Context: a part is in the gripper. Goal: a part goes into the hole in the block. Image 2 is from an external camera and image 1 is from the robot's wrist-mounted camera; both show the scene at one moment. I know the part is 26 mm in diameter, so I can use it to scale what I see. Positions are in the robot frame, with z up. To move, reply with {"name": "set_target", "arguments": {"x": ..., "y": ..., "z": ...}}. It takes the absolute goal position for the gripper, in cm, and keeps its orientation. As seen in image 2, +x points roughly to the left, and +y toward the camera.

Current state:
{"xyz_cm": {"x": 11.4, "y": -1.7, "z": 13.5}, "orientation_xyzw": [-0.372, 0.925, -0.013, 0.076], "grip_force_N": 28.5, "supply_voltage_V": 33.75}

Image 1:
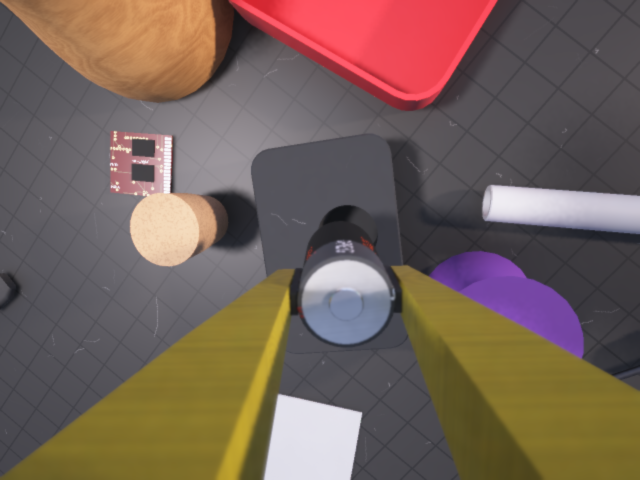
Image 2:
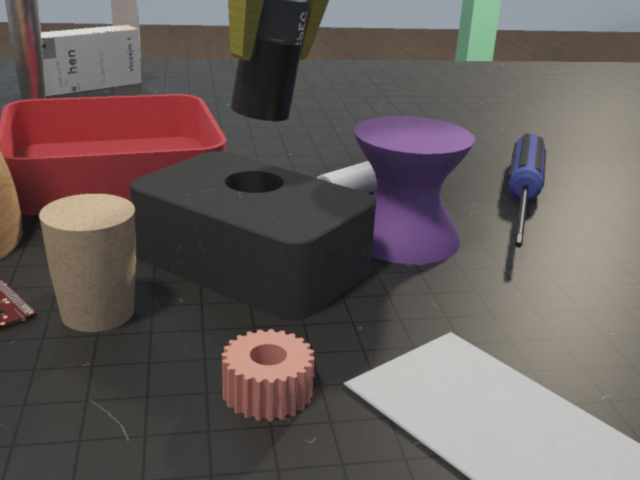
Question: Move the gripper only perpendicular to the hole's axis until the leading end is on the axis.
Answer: {"name": "set_target", "arguments": {"x": 11.6, "y": -1.9, "z": 13.5}}
